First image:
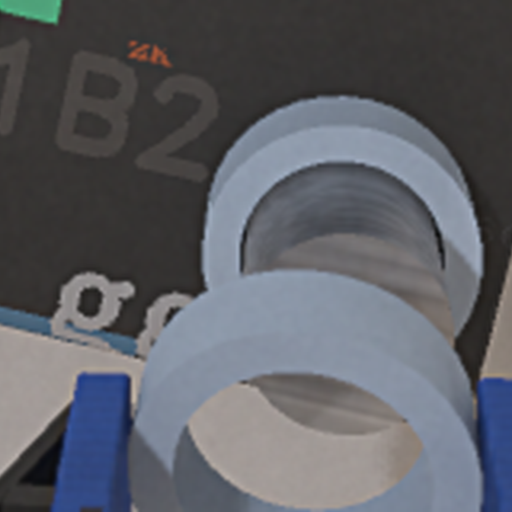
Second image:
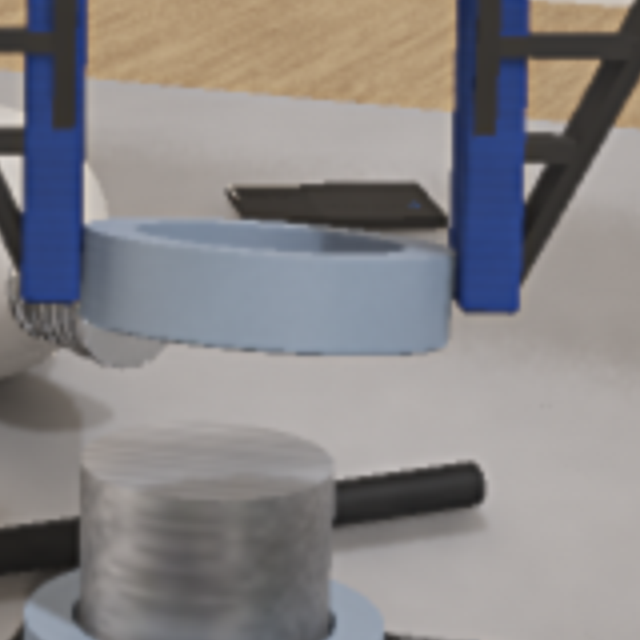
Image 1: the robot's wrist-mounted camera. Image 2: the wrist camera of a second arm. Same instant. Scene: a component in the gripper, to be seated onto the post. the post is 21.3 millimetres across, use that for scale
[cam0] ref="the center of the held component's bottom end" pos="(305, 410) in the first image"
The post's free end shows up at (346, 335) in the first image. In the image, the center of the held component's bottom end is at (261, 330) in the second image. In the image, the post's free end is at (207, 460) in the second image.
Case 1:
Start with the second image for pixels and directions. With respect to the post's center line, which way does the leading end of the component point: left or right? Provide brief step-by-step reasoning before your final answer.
Leading end at (261, 330)
10 mm back along its center line: (270, 211)
If it were straight, that would be at (264, 214)
The difference has a component of 6.1 px right
At about 12.2 px/mm, that's 6.1 / 12.2 = 0.5 mm
Its tail end leans asin(0.5 / 10) = 3° that way, so its leading end points left
Final answer: left

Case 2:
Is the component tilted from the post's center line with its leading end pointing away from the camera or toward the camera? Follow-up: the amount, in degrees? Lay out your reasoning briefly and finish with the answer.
If it were straight, the component would be seen about 74° from end-on
It's seen about 83° from end-on
Its tail end leans 83 - 74 = 9° away from the camera, so its leading end points toward the camera
Final answer: 9° toward
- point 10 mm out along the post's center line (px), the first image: (351, 399)
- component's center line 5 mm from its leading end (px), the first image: (303, 454)
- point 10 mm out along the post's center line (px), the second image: (210, 347)
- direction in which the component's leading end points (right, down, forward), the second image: [-0.06, 0.99, 0.13]
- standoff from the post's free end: 11.6 mm
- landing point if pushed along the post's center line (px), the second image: (257, 461)
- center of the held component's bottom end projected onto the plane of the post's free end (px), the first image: (304, 335)

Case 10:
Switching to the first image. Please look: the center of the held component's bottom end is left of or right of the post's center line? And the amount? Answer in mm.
4.2 mm left
